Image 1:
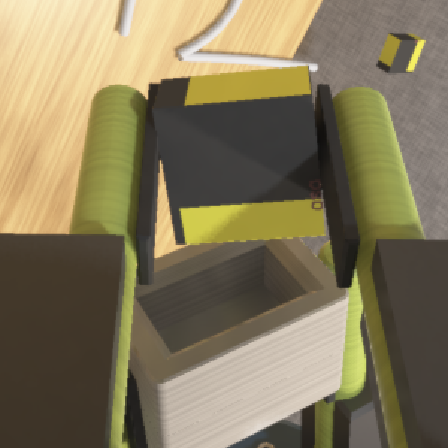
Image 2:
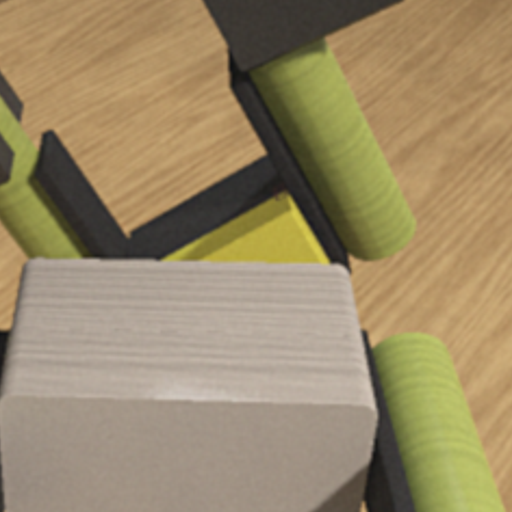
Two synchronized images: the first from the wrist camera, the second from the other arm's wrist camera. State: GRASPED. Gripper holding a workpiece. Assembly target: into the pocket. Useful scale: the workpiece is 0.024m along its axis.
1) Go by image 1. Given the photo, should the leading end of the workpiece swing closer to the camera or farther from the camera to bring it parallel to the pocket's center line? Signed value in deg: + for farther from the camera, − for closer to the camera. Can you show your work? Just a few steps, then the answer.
If it were straight, the workpiece would be seen about 48° from end-on
It's seen about 57° from end-on
Its rear end leans 57 - 48 = 9° farther from the camera, so its leading end points closer to the camera
Final answer: 9
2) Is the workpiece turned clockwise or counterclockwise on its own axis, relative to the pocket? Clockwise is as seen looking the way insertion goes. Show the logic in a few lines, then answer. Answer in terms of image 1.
Across its leading end, its midline runs from [179, 226] to [323, 216]
Matched to the pocket, that would run from [186, 248] to [310, 196]
So it's rolled about 32° clockwise
Final answer: Clockwise
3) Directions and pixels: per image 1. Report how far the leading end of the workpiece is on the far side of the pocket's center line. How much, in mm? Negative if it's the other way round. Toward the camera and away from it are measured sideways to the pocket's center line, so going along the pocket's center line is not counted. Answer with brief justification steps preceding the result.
Image 1: leading end at [250, 221], pocket at [221, 287]
Image 2: leading end at [229, 292], pocket at [181, 344]
Let g be the gap along the axis, d the offset away from image 1's camera, and s the offset to the right in image 1
s ≈ 4.9 mm
In image 1 it looks 10.4 mm out along the axis: 0.69 g + 0.73 d - 0.02 s = 10.4
In image 2 it looks 6.6 mm out along the axis: 0.61 g - 0.69 d + 0.38 s = 6.6
Solving: g = 11.6 mm, d = 3.4 mm
Final answer: 3.4
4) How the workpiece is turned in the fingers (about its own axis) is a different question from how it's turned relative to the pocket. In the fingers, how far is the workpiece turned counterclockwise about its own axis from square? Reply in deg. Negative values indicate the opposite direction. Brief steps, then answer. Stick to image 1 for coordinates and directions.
Across its leading end, its midline runs from [179, 226] to [323, 216]
Square in the fingers, that would run from [179, 229] to [322, 213]
So it's rolled about 4° clockwise
Final answer: -4
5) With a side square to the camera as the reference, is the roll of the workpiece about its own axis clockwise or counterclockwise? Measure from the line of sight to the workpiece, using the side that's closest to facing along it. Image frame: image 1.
Clockwise
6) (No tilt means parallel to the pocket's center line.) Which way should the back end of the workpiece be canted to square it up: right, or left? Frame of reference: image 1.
It should be canted right.
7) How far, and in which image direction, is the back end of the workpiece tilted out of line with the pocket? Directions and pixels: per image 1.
6° to the left
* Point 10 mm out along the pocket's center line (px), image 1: [220, 243]
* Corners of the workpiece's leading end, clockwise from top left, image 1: [182, 208], [321, 198], [325, 236], [176, 246]
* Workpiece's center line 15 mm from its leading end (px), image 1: [239, 140]
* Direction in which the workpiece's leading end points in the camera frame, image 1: [0.15, 0.91, 0.39]
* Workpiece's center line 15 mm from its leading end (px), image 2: [223, 246]
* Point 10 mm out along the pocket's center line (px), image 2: [180, 295]
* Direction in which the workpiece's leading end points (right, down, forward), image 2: [-0.06, 0.44, -0.90]
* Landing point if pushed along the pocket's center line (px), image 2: [232, 349]
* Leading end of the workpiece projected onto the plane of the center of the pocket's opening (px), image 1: [250, 272]
